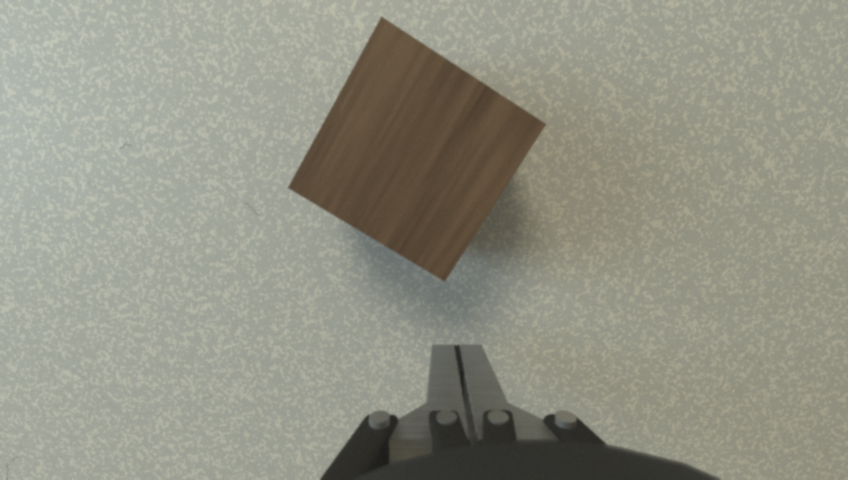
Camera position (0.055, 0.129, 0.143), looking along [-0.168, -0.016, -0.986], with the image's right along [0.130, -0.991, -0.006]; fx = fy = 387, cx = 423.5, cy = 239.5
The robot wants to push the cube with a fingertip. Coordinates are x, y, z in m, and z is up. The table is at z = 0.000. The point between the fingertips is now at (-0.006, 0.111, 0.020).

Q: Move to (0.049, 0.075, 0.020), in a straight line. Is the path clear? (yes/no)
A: yes

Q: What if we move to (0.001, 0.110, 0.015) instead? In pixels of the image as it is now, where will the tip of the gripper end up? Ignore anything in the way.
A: (460, 336)

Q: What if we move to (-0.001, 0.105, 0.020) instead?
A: (475, 349)

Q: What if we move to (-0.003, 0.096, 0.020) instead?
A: (501, 358)

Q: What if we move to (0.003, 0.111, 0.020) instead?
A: (460, 336)

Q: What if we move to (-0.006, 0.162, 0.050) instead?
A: (270, 389)
